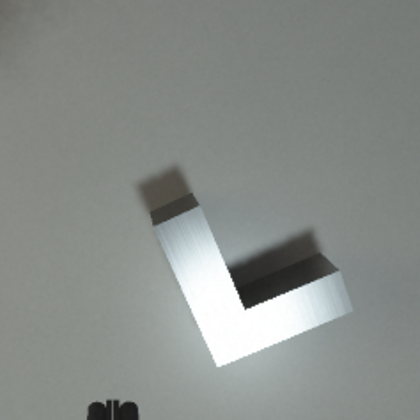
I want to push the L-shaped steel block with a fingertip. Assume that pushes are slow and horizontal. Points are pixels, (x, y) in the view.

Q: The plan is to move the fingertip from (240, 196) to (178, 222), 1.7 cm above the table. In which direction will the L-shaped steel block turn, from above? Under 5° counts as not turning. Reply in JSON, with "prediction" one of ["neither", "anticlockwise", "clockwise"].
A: {"prediction": "anticlockwise"}
